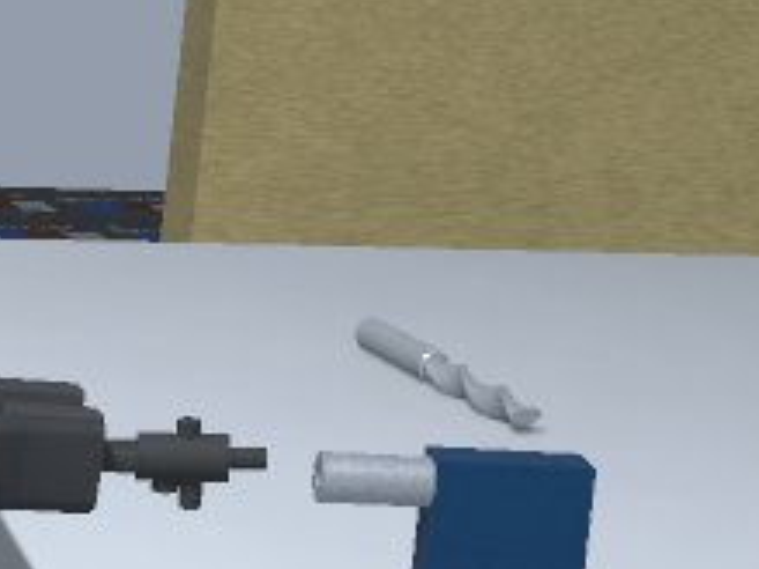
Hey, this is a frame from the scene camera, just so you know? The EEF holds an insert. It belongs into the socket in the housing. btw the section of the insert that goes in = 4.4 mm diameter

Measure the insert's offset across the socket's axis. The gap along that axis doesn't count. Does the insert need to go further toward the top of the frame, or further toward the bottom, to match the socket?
Further toward the bottom

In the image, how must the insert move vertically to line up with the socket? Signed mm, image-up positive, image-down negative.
-2.8 mm

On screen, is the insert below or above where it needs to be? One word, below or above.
above
